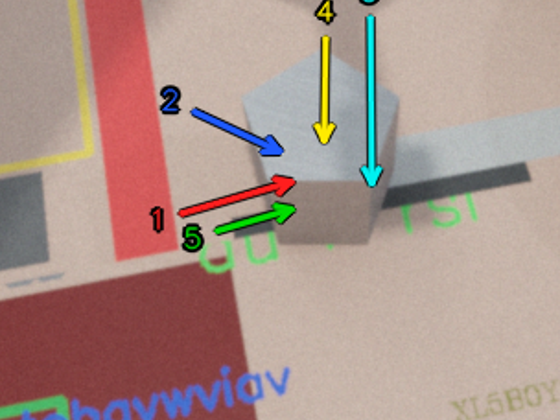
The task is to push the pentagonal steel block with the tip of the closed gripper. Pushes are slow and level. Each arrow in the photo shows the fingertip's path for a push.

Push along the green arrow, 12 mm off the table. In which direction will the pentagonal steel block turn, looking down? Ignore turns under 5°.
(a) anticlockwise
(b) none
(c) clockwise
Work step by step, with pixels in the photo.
The push goes from (217, 230) to (291, 209).
In the photo, it goes mostly right.
The center of mass is at (322, 157). Projected to the push's height, it's at (323, 173).
The push's line passes below the center of mass.
Pushing right, below the center of mass, turns it counterclockwise.
Answer: a
